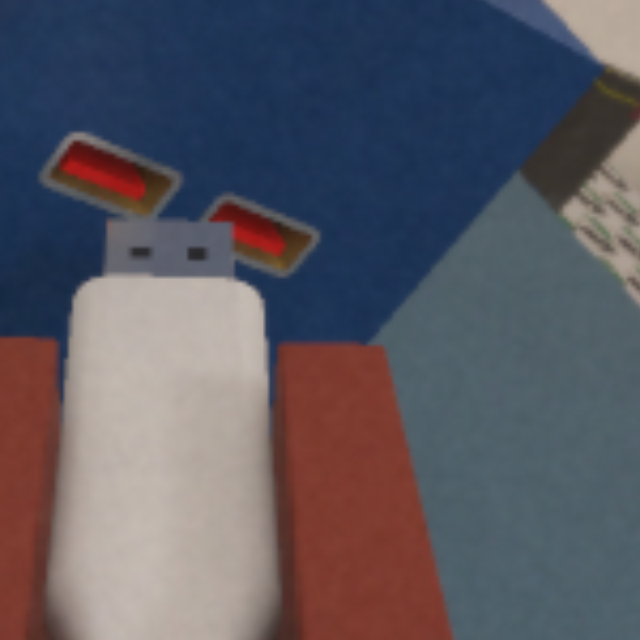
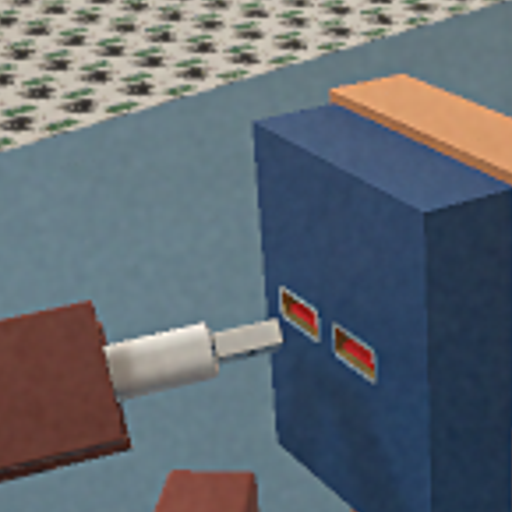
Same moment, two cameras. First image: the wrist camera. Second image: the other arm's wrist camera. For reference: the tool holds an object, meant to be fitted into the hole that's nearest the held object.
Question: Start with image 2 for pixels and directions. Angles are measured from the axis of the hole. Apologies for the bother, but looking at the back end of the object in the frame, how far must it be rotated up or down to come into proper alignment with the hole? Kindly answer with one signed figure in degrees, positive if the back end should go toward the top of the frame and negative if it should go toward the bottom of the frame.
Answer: -4°

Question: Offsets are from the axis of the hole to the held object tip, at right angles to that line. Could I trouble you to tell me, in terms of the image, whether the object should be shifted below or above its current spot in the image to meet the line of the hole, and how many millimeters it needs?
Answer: Above, 2.5 mm

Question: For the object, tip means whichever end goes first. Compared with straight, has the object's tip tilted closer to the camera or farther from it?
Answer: Closer to the camera.

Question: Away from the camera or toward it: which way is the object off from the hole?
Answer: toward

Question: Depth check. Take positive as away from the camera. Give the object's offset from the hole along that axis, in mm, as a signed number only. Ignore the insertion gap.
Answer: -4.0
